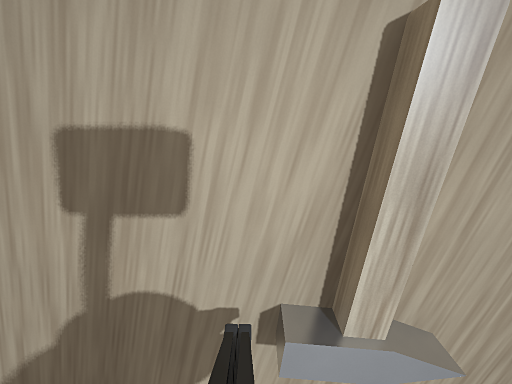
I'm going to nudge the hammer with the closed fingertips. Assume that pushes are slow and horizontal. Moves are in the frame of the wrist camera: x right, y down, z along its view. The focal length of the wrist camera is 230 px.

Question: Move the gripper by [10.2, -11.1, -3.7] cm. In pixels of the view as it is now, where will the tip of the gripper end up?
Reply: [490, 102]

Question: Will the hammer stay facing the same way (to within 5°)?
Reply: No.

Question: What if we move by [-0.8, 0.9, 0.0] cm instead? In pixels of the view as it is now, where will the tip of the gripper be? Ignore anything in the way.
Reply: [224, 345]

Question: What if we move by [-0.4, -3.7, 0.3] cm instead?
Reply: [232, 260]
